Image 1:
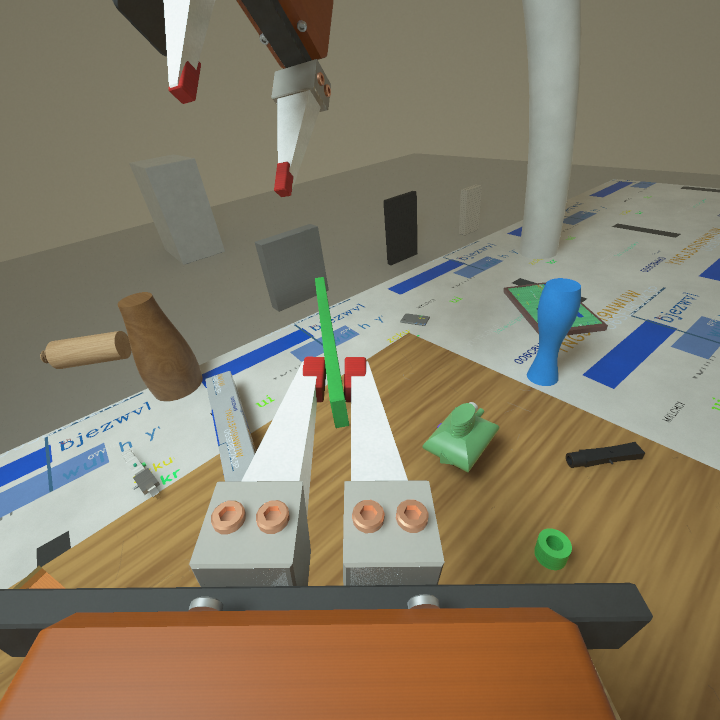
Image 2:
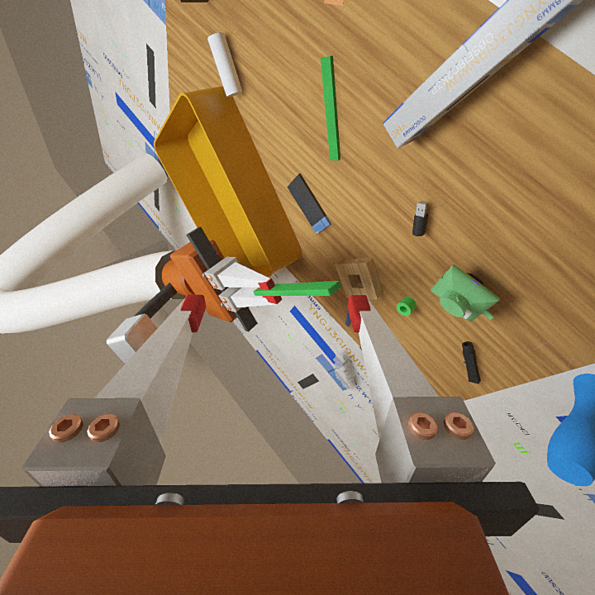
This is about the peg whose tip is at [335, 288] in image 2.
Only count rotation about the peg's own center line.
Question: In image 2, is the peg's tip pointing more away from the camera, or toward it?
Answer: toward
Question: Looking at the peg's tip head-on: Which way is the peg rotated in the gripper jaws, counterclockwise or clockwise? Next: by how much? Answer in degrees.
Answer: 7.0° clockwise
